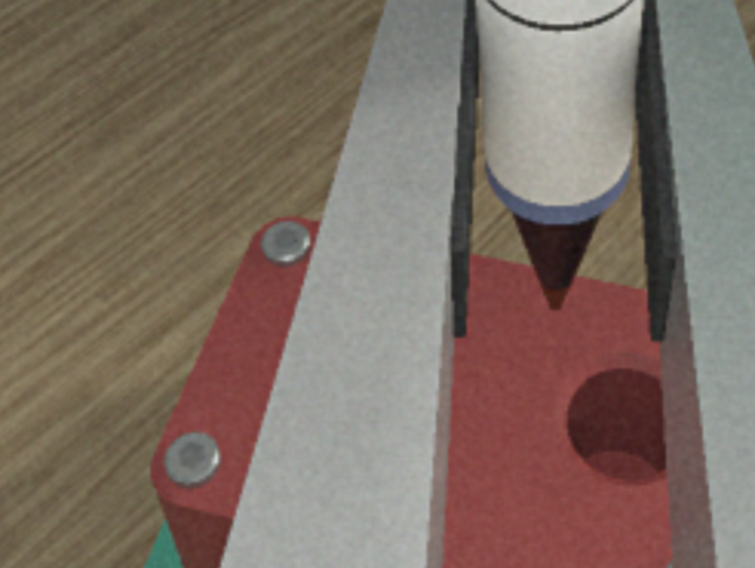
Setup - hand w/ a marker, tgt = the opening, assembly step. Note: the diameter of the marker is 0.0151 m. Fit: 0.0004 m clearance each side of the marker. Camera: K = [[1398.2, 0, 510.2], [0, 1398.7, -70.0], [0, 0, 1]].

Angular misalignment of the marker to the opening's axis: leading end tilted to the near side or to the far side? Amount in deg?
Far side, 4°

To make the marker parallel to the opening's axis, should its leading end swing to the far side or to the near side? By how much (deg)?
Near side, 4°

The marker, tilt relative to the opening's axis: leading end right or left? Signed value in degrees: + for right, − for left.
1

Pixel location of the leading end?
(555,305)

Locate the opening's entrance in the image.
(626,416)

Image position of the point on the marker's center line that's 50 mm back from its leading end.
(558,43)

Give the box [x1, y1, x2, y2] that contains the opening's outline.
[566, 362, 686, 474]

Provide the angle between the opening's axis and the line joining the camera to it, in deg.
29°

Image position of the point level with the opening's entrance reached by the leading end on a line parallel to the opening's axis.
(550,412)
